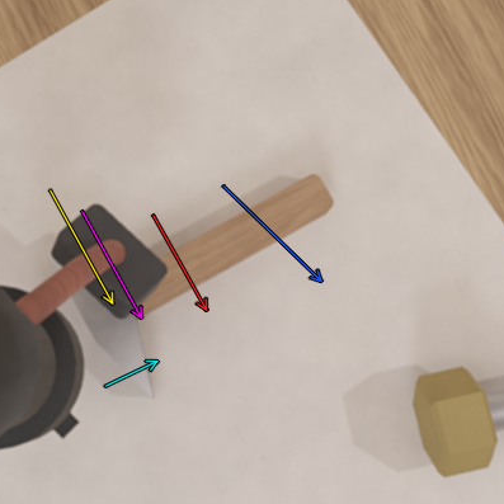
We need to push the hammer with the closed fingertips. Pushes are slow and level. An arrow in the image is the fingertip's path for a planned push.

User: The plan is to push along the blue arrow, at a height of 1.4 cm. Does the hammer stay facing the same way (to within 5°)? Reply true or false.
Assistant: false
